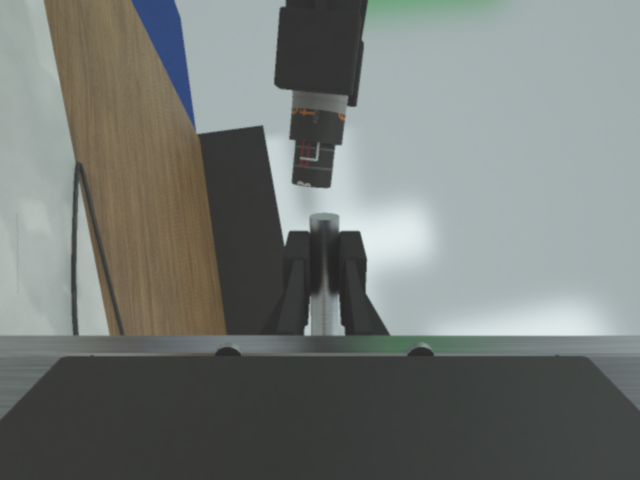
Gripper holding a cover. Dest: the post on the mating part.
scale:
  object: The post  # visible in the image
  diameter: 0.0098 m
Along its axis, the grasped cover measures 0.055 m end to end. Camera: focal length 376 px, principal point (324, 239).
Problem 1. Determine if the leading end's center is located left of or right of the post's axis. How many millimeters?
Left, 4 mm
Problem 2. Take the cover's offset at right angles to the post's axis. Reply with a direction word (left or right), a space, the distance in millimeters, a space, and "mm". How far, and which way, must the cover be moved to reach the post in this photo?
right 4 mm
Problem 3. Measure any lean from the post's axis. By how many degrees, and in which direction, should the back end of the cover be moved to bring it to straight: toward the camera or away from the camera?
5°, toward the camera
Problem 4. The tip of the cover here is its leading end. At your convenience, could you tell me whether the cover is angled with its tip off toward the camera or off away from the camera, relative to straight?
Toward
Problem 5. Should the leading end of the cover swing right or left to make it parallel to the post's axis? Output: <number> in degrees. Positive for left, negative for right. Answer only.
-6
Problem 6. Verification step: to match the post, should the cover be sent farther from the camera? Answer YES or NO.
NO
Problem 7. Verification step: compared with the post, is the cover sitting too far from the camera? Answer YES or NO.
YES
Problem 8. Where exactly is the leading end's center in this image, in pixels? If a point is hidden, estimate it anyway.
(311, 185)
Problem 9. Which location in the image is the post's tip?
(324, 216)
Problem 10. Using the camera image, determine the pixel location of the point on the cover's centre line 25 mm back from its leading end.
(318, 111)
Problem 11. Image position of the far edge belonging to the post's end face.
(324, 212)
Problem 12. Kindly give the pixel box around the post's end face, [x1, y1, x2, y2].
[309, 212, 339, 219]
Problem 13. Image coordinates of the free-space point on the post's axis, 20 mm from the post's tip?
(324, 153)
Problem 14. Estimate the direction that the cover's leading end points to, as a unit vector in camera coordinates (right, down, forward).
[-0.11, 0.97, 0.22]
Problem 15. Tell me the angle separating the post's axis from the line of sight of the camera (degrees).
76°
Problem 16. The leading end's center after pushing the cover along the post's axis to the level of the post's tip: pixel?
(311, 207)
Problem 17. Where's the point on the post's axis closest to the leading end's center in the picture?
(324, 192)
